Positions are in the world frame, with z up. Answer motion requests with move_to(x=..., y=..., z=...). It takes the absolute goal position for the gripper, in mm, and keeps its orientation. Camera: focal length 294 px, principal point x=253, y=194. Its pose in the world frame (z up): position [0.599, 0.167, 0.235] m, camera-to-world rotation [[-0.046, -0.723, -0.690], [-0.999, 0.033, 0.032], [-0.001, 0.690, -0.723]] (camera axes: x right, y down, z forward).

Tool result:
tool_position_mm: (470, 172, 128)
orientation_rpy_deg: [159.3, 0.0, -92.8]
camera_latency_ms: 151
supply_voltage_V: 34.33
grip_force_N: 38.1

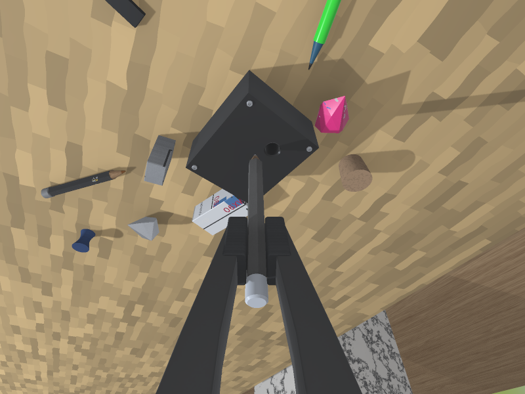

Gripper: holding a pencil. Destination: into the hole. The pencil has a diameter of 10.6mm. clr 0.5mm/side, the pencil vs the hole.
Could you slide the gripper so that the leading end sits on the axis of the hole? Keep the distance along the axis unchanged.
move_to(x=470, y=158, z=128)
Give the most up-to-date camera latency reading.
151 ms
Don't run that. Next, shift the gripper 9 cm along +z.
move_to(x=470, y=172, z=218)
